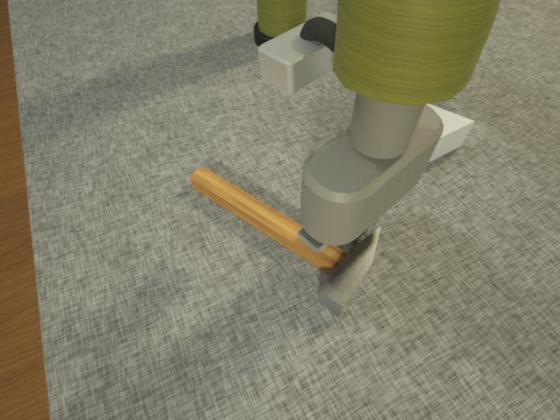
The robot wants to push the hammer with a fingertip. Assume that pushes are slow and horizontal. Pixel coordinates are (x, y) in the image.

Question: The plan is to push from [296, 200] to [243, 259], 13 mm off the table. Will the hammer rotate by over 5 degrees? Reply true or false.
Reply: true
